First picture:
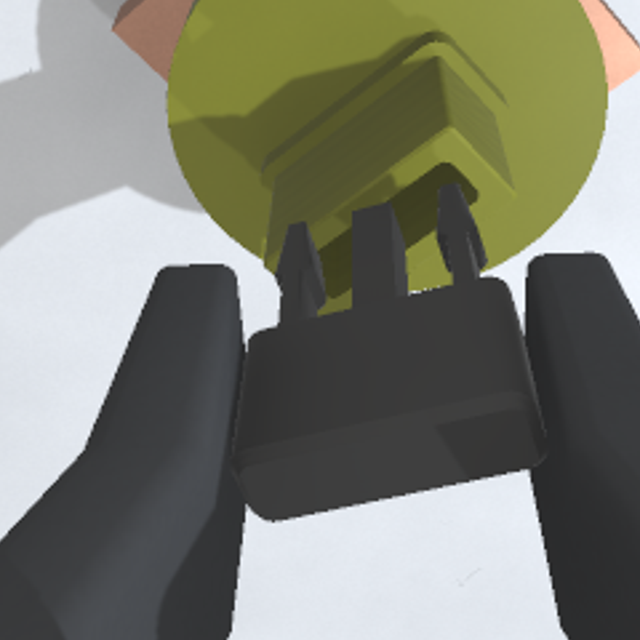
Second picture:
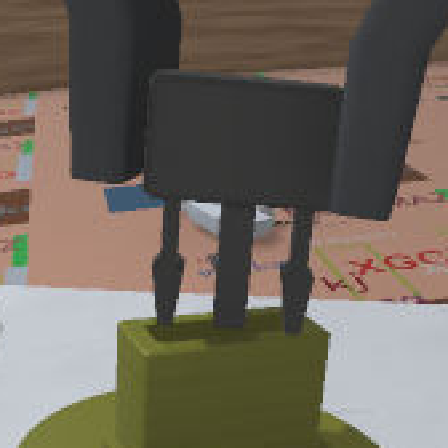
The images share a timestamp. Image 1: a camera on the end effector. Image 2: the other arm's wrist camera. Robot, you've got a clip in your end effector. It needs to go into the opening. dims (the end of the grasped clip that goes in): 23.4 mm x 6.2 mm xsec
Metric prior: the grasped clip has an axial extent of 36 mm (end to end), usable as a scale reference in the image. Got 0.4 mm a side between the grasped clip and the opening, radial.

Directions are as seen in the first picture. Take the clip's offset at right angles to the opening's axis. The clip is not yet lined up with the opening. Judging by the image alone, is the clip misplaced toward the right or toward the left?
Toward the left

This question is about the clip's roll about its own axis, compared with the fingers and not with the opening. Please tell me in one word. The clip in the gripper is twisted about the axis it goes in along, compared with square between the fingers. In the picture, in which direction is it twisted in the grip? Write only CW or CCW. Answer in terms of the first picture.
CCW

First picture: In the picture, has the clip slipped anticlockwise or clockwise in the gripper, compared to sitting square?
anticlockwise

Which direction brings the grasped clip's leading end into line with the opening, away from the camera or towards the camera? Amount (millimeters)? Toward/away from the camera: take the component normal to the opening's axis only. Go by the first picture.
2.5 mm away

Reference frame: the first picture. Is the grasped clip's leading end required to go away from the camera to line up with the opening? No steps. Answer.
yes

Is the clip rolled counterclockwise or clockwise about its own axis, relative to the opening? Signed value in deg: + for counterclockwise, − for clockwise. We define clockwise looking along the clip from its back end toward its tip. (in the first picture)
-24

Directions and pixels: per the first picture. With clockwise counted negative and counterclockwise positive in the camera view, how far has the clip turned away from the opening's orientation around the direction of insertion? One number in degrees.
-24°
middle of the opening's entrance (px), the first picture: [387, 232]
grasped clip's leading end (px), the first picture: [378, 224]
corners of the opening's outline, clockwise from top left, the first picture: [294, 267], [446, 157], [483, 196], [332, 301]
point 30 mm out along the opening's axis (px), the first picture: [396, 420]
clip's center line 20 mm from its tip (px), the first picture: [383, 340]
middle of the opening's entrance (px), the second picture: [225, 326]
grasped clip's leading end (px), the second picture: [228, 321]
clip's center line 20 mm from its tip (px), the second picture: [240, 189]
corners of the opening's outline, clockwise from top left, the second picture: [142, 325], [284, 311], [305, 327], [158, 343]
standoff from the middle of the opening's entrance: 1.9 mm
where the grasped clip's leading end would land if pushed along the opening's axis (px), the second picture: [227, 333]
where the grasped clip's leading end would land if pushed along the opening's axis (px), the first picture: [378, 215]
